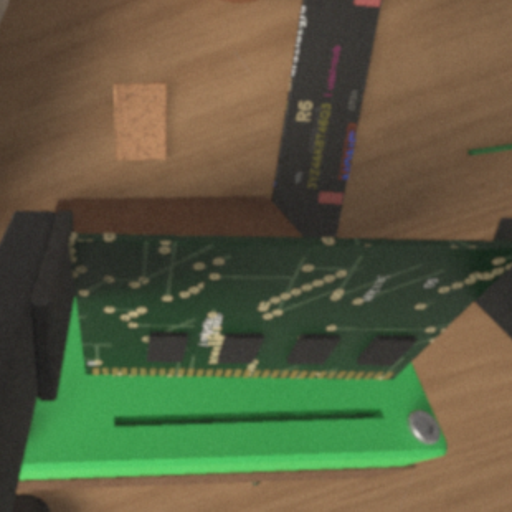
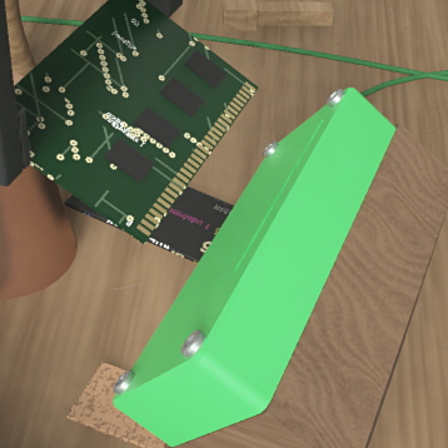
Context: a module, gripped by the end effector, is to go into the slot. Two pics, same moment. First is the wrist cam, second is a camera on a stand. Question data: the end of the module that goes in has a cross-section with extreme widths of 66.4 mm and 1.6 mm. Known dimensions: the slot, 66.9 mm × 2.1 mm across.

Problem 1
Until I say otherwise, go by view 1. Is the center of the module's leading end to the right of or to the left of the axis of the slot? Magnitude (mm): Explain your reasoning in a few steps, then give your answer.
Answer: Leading end at [238, 373], slot at [249, 417]
Gap along the axis ≈ 21.8 mm
Pushed straight in, it lands at [222, 396]
Its miss has a component of 24.4 px to the left
Scale that way ≈ 3.98 px/mm
Offset = 24.4 / 3.98 = 6.1 mm
=> Left, 6.1 mm
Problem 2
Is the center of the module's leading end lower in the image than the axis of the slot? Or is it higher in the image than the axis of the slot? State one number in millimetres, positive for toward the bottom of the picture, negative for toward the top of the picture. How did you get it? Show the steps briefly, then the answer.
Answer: Leading end at [238, 373], slot at [249, 417]
Gap along the axis ≈ 21.8 mm
Pushed straight in, it lands at [222, 396]
Its miss has a component of 20.9 px toward the top of the picture
Scale that way ≈ 4.83 px/mm
Offset = 20.9 / 4.83 = 4.3 mm
=> -4.3
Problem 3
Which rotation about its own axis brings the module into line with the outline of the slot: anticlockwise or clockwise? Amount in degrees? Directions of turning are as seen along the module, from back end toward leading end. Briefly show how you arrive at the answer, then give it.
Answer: Across its leading end, its midline runs from [91, 371] to [385, 375]
Matched to the slot, that would run from [91, 377] to [382, 369]
So it's rolled about 2° clockwise
=> Anticlockwise, 2°
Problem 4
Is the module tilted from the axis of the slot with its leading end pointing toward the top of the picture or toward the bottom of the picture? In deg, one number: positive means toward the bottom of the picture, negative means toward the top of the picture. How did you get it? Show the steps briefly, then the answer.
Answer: Leading end at [238, 373]
30 mm back along its center line: [269, 304]
If it were straight, that would be at [274, 325]
The difference has a component of 21.7 px toward the top of the picture
At about 6.3 px/mm, that's 21.7 / 6.3 = 3.4 mm
Its back end leans asin(3.4 / 30) = 7° that way, so its leading end points toward the bottom of the picture
=> +7
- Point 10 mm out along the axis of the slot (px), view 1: [258, 408]
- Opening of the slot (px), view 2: [282, 188]
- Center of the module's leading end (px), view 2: [207, 158]
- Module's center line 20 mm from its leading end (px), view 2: [147, 113]
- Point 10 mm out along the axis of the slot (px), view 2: [256, 165]
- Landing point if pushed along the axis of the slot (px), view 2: [265, 208]
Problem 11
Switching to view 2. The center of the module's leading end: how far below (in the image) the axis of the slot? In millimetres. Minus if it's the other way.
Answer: +7.5
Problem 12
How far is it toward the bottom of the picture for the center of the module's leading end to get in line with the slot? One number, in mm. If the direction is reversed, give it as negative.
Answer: -7.5
